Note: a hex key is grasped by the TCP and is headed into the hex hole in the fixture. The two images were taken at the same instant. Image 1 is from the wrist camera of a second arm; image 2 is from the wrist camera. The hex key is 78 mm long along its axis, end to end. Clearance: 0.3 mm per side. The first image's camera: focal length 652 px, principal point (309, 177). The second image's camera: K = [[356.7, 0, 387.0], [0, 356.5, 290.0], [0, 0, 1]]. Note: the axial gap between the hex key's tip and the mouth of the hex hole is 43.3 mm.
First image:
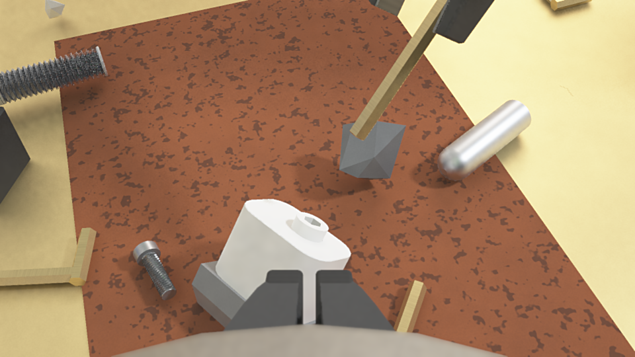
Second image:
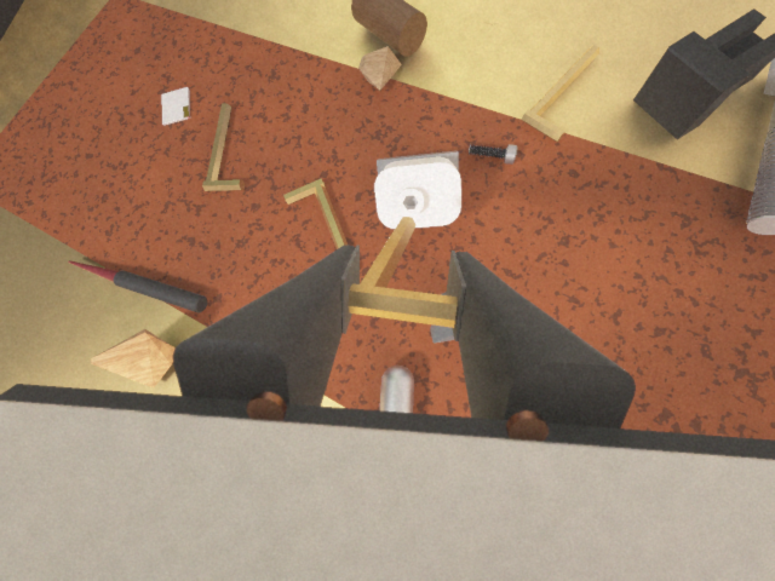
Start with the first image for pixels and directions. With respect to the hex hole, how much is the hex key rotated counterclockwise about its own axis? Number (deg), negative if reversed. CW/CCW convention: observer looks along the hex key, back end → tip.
-8.1

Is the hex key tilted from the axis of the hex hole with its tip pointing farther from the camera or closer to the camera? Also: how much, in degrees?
farther, 1.9 degrees

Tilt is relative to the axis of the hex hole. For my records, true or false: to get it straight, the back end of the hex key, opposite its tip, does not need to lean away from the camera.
False

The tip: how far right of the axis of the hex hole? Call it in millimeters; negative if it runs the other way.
1

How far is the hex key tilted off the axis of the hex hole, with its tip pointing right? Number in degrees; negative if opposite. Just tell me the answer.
-7.2

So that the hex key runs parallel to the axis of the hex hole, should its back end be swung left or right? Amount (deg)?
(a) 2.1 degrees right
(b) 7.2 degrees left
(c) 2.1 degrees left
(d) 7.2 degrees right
b
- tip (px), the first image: (356, 135)
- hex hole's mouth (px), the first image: (312, 221)
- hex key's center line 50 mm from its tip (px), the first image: (424, 35)
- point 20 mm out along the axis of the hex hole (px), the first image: (332, 182)
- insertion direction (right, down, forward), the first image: [-0.42, 0.86, 0.27]
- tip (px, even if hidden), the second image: (407, 224)
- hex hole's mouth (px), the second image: (410, 202)
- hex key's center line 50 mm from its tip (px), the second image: (383, 267)
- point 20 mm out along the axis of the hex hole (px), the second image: (409, 210)
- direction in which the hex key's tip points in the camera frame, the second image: [0.21, -0.46, 0.86]
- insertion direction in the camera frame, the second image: [0.09, -0.43, 0.90]
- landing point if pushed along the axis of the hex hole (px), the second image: (410, 204)
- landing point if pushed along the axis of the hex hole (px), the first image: (314, 221)
